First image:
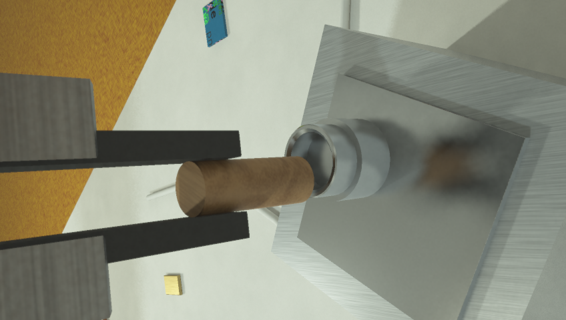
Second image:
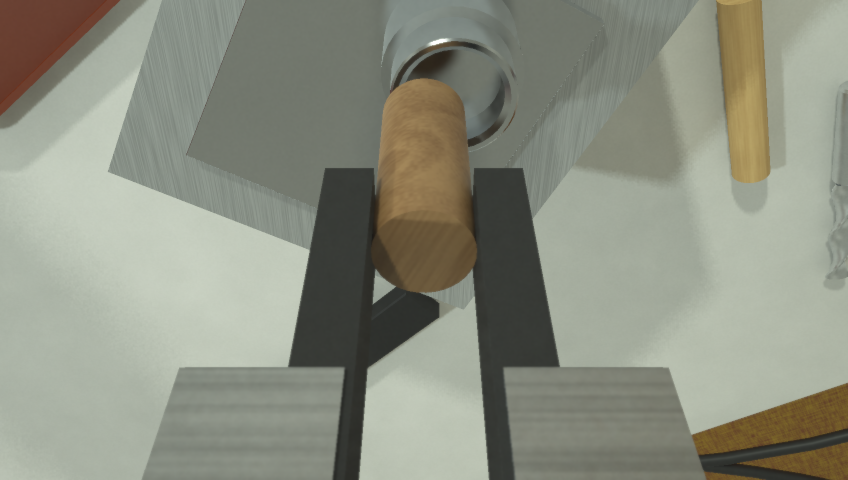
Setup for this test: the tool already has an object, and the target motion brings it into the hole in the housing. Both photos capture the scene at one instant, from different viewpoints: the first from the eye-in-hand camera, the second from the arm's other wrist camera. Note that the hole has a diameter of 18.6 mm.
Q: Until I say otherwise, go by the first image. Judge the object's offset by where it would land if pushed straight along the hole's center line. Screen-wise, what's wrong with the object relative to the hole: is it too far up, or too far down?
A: It's too far down on the screen.

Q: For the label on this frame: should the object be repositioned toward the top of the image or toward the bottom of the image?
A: Top

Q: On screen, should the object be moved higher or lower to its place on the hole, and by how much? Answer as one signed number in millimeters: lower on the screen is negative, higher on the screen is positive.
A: +5 mm
